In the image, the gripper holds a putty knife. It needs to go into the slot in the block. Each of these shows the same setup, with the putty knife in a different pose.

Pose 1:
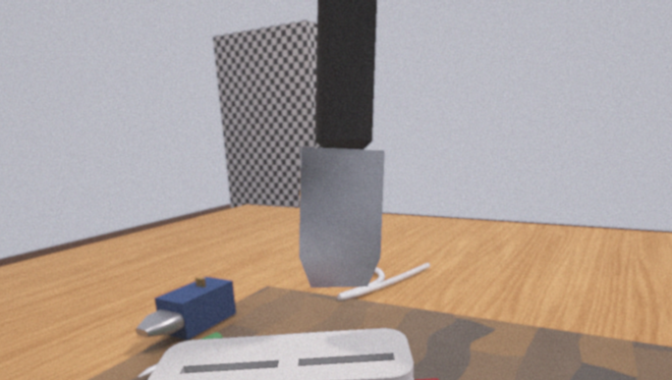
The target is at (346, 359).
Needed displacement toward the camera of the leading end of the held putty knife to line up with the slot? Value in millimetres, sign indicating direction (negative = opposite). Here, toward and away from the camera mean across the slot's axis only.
+17.4
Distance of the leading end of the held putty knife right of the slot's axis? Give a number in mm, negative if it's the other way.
-0.6
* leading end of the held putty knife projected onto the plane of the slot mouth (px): (341, 324)

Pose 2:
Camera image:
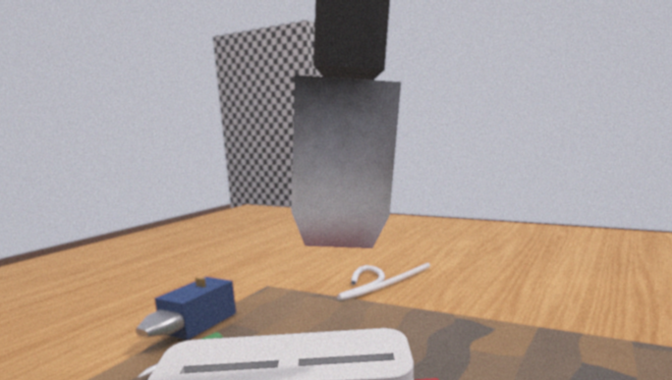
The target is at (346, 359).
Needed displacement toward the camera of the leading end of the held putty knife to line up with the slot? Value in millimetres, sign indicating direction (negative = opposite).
+2.5
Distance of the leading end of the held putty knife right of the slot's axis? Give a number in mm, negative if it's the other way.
-0.1
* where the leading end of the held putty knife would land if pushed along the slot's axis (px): (345, 353)

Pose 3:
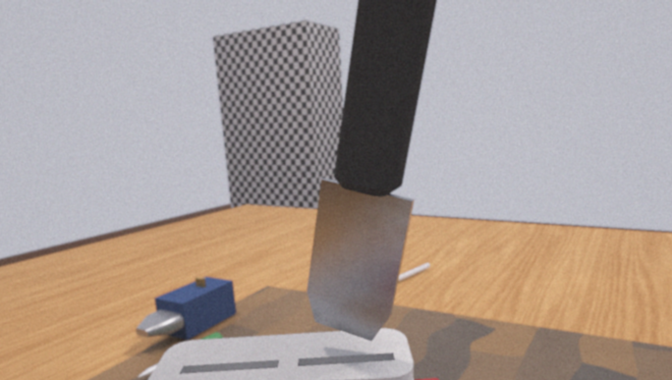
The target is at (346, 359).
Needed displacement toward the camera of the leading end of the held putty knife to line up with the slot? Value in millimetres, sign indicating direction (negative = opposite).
+5.6
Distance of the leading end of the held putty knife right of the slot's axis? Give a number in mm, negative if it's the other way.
-0.2
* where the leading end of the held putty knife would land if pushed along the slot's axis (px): (344, 347)

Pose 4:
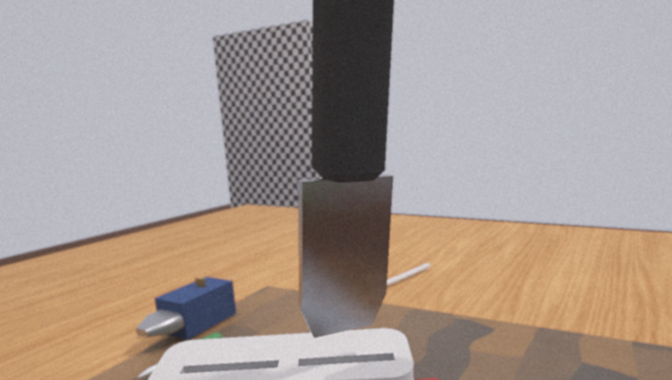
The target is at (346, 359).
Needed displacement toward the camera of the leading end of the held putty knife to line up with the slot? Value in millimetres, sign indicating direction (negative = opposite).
+0.3
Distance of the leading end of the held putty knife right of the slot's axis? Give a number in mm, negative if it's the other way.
-0.3
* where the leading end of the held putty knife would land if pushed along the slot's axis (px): (345, 358)

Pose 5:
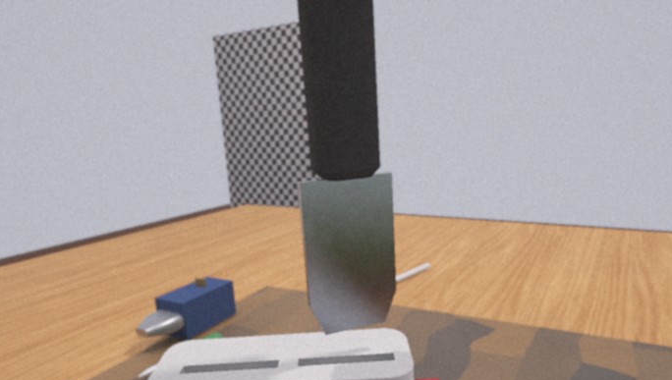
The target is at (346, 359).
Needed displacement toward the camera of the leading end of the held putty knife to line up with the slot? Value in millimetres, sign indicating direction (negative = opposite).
+2.6
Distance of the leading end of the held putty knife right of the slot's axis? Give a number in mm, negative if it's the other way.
+2.6
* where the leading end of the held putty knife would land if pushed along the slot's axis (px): (356, 352)

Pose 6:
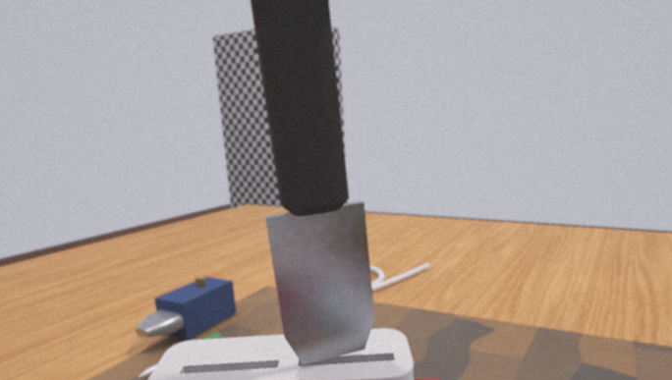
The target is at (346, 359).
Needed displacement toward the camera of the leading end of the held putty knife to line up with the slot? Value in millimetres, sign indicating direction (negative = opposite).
+0.3
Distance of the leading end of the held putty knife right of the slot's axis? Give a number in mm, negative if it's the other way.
-3.0
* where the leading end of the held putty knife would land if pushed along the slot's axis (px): (333, 359)

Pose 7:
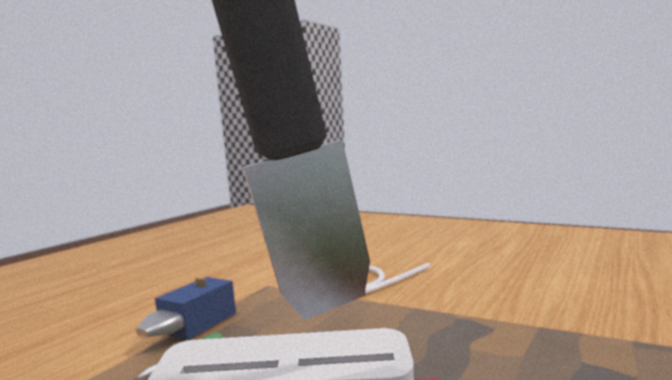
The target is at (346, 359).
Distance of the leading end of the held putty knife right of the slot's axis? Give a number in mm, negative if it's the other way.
-2.0
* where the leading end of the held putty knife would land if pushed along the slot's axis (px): (337, 359)

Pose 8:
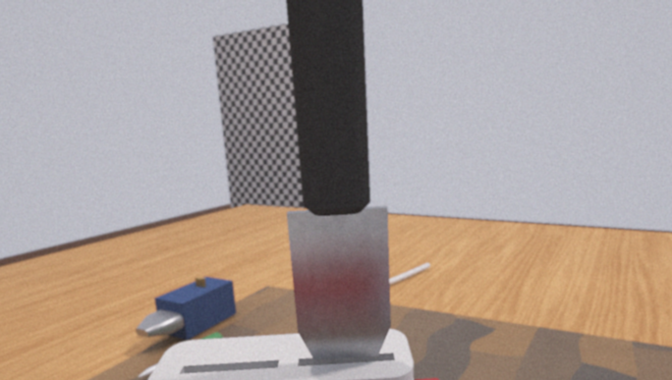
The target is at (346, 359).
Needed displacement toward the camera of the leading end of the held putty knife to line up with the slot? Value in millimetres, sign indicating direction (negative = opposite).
0.0
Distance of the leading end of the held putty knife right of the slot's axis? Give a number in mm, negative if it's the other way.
0.0
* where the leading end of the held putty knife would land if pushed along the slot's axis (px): (346, 359)
